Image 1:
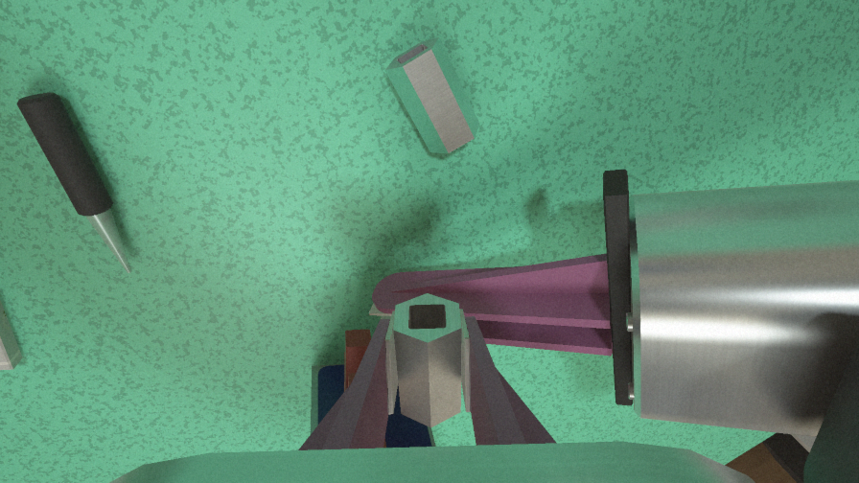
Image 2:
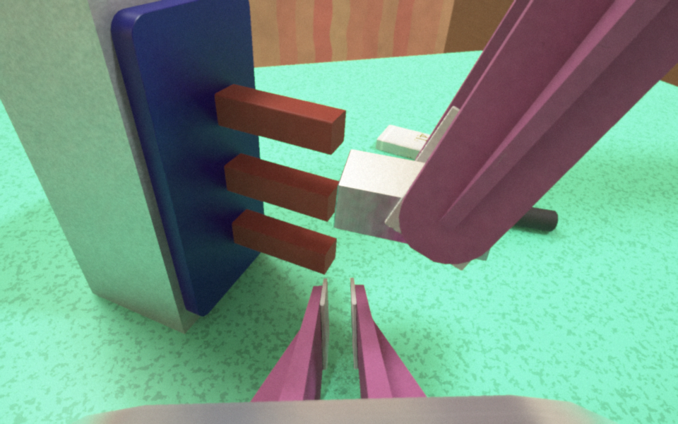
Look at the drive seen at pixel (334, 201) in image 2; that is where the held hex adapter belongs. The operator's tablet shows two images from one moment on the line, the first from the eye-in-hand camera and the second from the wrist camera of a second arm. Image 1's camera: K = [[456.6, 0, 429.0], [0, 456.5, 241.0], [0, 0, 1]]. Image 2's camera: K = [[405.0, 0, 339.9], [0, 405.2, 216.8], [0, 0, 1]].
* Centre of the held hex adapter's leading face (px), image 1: (430, 399)
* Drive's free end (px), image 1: (363, 382)
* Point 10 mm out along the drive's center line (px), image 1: (364, 360)
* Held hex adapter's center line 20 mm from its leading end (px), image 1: (428, 351)
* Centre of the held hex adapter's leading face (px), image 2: (344, 191)
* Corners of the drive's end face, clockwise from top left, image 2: (341, 180), (339, 205), (326, 222), (328, 196)
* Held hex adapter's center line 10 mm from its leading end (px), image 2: (387, 200)
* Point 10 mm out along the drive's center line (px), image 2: (365, 211)
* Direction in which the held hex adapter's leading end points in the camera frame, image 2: [-0.96, -0.21, 0.17]
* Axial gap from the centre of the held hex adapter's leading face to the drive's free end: 10 mm
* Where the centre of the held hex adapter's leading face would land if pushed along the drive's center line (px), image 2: (306, 180)
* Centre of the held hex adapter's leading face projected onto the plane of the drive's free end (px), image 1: (427, 421)

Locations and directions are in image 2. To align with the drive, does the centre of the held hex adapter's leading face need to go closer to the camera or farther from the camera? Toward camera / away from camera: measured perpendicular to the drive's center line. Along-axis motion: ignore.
Farther

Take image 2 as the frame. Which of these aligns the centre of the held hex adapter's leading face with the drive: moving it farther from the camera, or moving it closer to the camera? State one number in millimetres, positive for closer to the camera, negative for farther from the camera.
-26

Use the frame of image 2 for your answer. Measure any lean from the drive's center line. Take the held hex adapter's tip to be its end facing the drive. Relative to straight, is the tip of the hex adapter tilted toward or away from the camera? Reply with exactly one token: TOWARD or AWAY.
TOWARD

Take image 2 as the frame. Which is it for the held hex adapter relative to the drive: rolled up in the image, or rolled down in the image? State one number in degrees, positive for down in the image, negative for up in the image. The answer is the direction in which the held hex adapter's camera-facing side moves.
-11

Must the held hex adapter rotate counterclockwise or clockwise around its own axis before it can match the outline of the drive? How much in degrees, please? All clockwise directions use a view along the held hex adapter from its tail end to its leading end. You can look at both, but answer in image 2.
11° counterclockwise

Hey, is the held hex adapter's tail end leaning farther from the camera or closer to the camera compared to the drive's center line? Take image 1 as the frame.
Closer
